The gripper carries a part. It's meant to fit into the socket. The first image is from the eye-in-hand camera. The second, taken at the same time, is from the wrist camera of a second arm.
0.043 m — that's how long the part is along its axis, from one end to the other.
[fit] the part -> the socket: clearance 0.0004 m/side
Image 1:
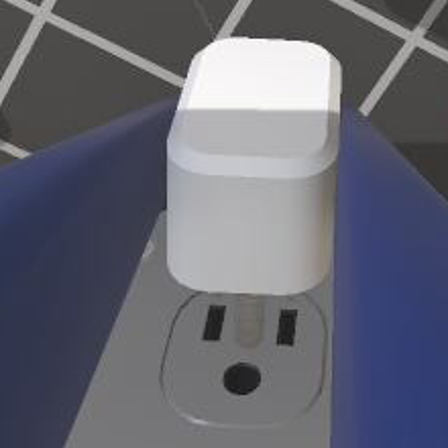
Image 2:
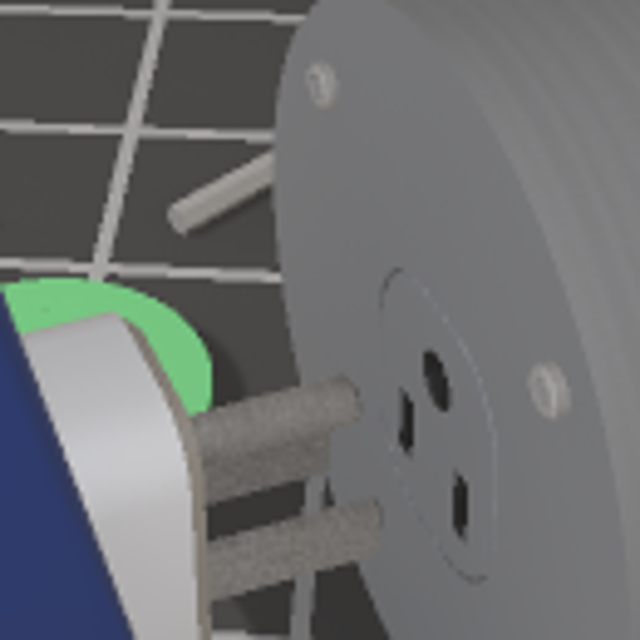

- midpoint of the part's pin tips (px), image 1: (252, 310)
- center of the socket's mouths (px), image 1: (246, 349)
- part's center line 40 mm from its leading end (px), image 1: (260, 107)
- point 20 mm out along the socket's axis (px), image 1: (249, 255)
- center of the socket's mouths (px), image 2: (434, 426)
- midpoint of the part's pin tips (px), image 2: (353, 443)
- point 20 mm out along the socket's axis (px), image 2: (244, 477)
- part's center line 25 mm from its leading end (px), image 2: (111, 509)
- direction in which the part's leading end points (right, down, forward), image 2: [0.95, -0.23, 0.22]
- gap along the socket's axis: 8 mm
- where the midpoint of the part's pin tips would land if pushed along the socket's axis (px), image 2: (431, 422)
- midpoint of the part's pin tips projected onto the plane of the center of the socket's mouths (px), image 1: (251, 348)

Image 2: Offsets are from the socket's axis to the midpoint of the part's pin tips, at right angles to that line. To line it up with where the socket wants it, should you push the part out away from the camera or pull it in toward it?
Pull in

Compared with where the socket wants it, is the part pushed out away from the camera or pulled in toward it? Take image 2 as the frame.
Pushed out

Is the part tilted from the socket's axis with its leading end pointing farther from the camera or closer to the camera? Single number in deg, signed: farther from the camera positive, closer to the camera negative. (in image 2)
0

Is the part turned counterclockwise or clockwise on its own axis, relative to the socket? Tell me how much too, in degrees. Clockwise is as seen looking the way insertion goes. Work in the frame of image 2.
counterclockwise, 1 degree

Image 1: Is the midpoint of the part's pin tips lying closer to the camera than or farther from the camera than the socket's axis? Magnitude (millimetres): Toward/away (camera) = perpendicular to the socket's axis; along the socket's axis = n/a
0 mm
